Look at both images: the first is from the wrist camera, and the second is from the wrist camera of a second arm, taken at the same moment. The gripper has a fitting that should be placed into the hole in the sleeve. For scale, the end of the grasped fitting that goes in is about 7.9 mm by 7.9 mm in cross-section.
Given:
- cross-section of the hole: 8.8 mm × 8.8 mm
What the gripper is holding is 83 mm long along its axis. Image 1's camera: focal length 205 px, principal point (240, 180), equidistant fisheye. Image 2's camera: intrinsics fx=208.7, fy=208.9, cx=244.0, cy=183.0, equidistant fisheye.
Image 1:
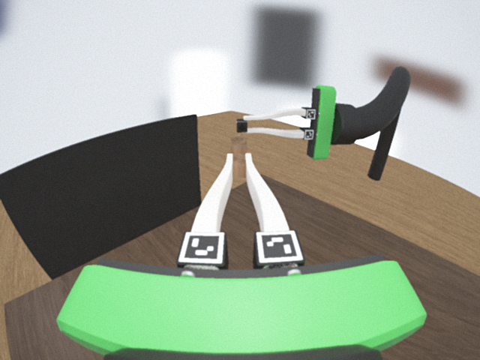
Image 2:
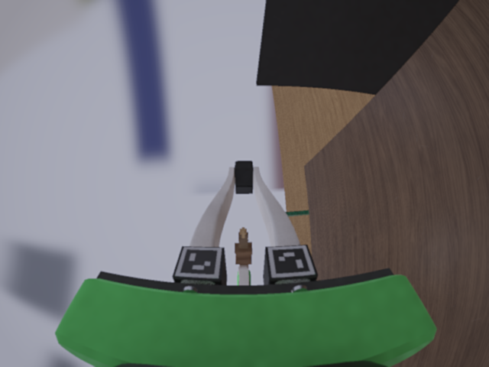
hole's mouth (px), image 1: (242, 127)
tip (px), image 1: (238, 138)
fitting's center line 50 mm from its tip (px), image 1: (239, 154)
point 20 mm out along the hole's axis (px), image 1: (242, 131)
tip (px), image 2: (243, 229)
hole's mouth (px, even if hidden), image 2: (244, 188)
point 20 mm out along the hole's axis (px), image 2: (244, 206)
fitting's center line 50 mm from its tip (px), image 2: (243, 256)
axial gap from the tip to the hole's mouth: 56.5 mm
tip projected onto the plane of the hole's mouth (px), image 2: (242, 185)
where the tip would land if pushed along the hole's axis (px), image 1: (238, 126)
